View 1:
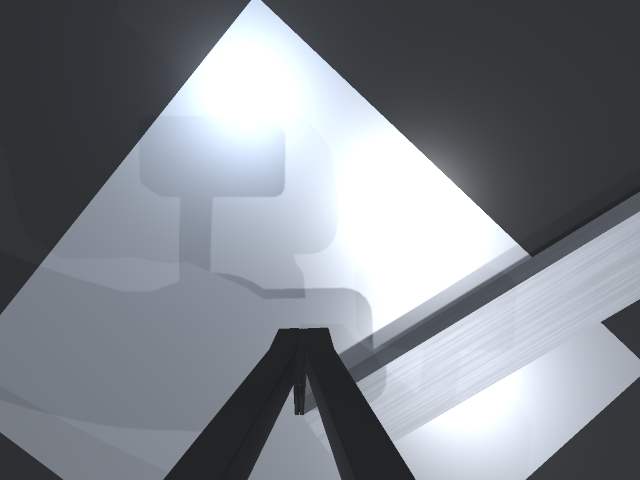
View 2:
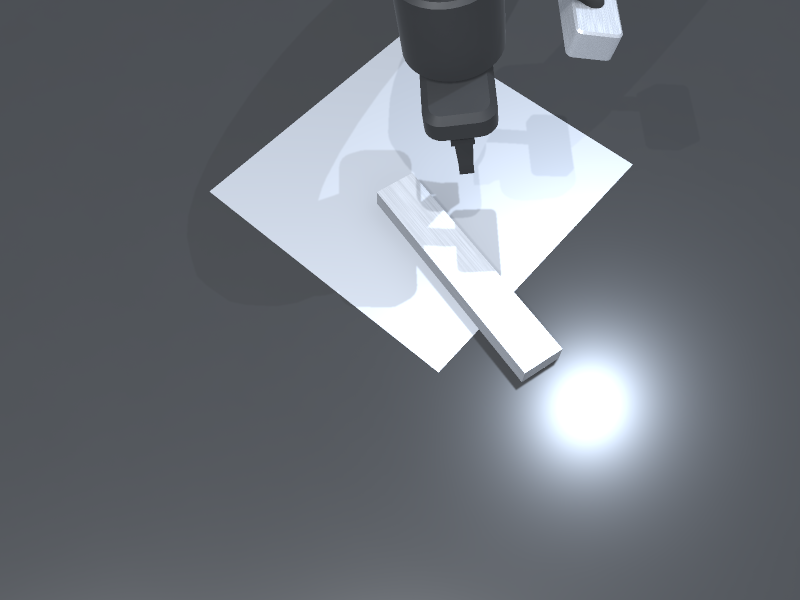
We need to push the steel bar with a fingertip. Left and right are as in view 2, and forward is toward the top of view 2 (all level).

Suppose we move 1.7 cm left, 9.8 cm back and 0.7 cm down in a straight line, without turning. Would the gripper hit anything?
No
